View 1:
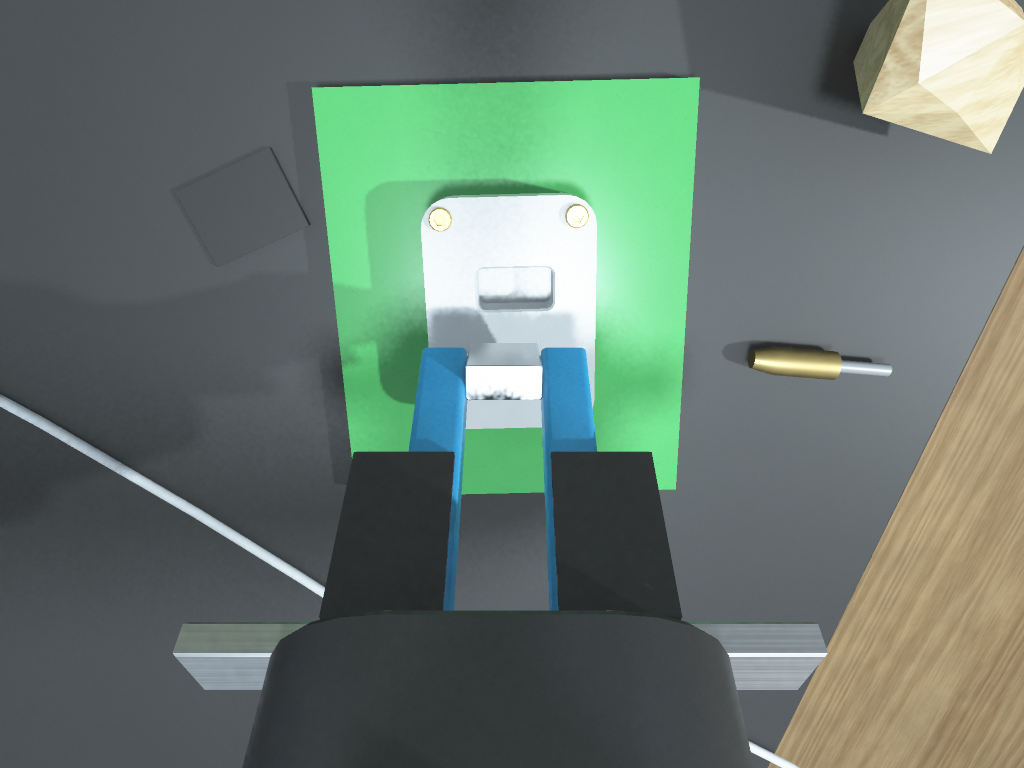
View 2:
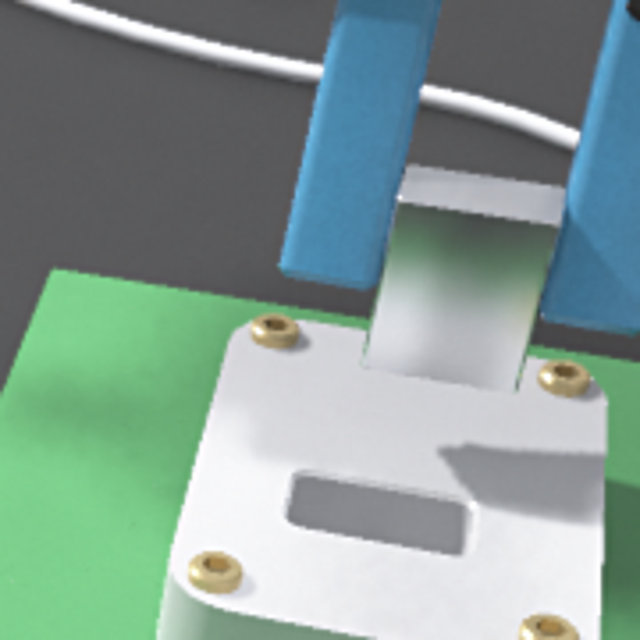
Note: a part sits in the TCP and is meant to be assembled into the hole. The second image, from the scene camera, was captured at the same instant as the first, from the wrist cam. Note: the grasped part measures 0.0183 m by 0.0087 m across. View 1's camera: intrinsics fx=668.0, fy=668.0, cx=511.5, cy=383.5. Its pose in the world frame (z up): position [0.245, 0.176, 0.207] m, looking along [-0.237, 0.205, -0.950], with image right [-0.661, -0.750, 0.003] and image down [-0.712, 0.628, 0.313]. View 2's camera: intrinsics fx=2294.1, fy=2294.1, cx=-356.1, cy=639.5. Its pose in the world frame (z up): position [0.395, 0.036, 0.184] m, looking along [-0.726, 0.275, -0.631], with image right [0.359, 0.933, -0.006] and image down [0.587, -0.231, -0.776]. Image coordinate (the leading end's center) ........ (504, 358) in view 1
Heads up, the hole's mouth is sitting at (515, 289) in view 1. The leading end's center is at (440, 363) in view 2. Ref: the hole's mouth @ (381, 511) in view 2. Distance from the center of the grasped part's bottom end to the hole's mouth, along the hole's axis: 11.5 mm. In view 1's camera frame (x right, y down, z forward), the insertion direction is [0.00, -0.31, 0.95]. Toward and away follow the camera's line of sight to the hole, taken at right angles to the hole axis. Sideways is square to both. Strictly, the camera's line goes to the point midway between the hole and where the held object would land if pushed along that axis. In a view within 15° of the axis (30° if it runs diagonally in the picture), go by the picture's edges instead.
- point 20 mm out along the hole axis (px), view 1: (515, 303)
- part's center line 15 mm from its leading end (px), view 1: (504, 373)
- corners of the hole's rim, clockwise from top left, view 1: (476, 269), (553, 267), (553, 308), (477, 310)
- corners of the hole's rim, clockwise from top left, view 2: (296, 469), (476, 501), (470, 556), (285, 522)
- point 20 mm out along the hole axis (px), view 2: (415, 369)
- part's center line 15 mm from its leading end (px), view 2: (466, 256)
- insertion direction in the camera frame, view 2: [0.01, 0.78, 0.63]
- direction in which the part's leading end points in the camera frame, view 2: [0.02, 0.76, 0.65]
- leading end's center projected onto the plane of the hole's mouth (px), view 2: (421, 442)
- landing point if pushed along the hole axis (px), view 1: (504, 347)

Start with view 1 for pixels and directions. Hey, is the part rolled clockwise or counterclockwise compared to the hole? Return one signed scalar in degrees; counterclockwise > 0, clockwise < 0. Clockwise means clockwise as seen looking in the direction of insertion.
-1

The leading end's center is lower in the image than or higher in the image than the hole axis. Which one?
lower

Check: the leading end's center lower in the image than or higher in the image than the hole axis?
lower

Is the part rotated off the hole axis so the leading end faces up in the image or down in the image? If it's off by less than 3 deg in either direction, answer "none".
none

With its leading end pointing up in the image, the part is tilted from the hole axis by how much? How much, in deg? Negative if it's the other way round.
-2

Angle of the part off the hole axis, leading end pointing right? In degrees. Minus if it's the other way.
0

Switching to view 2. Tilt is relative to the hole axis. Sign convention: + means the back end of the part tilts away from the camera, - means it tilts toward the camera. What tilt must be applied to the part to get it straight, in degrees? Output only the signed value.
+2

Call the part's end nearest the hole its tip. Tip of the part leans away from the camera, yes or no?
Yes

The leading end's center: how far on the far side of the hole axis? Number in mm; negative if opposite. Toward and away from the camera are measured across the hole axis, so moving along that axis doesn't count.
16.8
